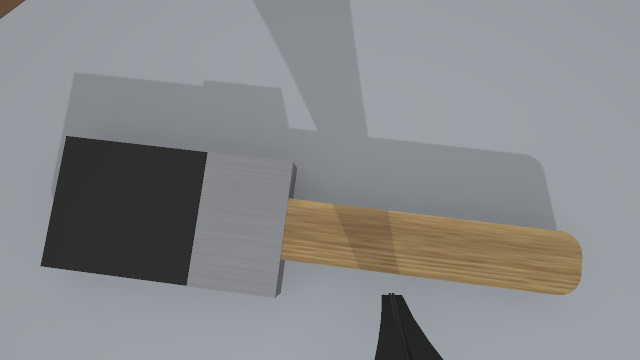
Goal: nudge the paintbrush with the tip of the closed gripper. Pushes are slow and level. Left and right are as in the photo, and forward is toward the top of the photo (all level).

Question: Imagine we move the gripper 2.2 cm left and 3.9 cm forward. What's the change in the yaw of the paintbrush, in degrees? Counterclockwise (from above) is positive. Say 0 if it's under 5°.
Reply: 24
